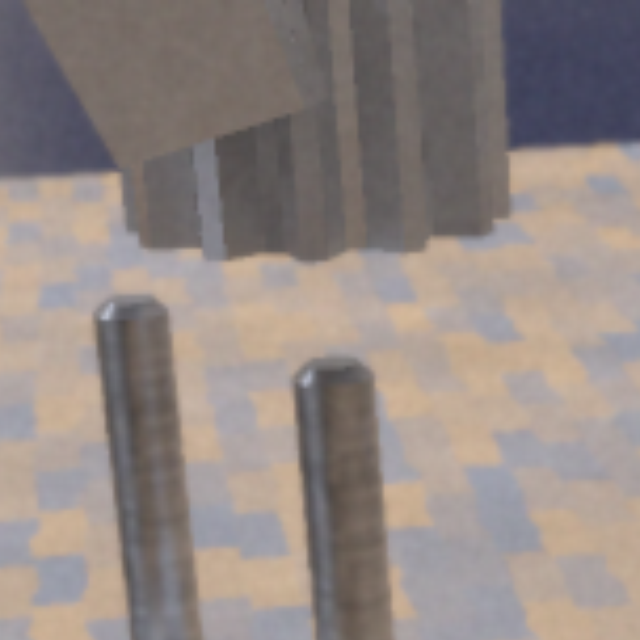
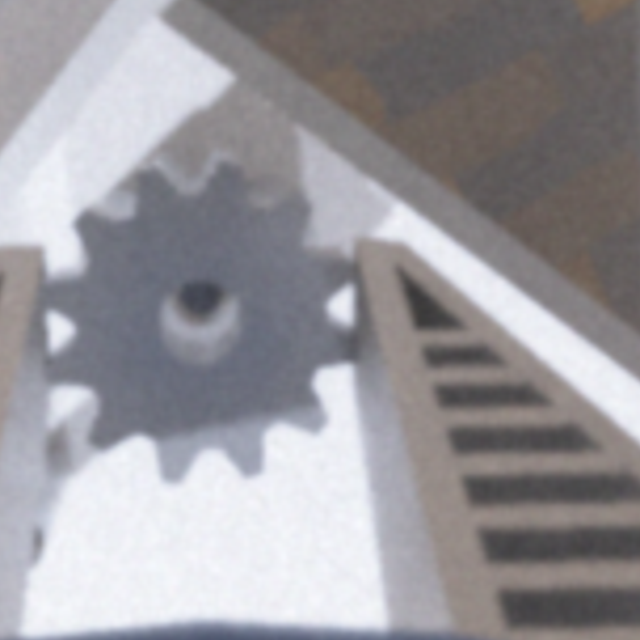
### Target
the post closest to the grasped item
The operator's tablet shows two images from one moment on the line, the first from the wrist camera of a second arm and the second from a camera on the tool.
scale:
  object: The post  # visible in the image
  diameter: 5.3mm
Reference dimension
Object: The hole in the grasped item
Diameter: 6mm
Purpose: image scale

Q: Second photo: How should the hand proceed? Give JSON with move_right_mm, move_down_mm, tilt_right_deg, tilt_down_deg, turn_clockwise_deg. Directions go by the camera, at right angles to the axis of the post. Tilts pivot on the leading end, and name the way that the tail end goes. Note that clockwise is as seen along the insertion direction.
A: {"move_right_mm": 0.0, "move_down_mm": 0.0, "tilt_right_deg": 0, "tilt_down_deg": 0, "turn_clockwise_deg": 0}
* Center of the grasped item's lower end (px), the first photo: x=320, y=223
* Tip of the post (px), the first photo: x=332, y=362
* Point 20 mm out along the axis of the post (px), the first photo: x=305, y=34
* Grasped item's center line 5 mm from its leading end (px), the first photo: x=313, y=140
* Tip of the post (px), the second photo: x=200, y=295
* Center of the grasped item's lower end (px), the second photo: x=200, y=304
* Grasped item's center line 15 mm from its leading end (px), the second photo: x=200, y=321
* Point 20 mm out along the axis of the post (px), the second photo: x=200, y=316
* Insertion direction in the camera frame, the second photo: [-0.04, 0.00, 1.00]
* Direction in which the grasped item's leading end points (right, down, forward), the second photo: [-0.04, 0.00, 1.00]
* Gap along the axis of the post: 8.7 mm
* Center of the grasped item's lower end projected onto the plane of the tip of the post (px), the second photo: x=200, y=296
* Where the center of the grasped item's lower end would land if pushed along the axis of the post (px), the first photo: x=331, y=362
